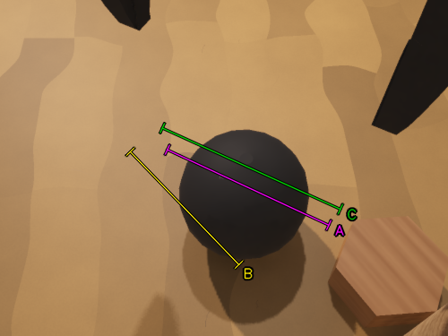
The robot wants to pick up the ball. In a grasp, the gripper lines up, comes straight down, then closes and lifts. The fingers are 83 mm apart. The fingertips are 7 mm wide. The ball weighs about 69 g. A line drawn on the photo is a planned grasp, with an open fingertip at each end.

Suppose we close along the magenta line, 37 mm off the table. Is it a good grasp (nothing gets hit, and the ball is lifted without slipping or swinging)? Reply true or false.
true
